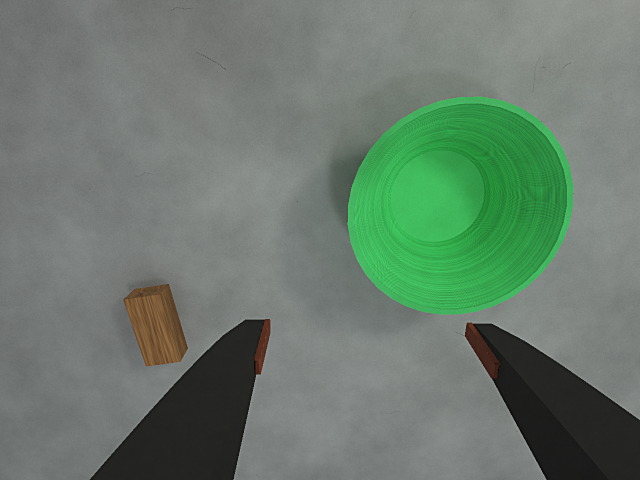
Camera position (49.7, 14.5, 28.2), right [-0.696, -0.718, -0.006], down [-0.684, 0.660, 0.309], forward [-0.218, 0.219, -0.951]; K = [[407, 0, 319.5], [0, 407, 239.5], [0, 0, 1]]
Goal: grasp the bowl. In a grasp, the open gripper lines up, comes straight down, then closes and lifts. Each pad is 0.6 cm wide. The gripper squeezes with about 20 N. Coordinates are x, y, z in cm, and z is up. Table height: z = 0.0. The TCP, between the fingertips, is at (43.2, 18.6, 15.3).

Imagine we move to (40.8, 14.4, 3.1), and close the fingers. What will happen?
A finger hits the bowl on the way in.

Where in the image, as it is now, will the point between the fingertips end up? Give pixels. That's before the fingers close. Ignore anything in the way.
(421, 211)
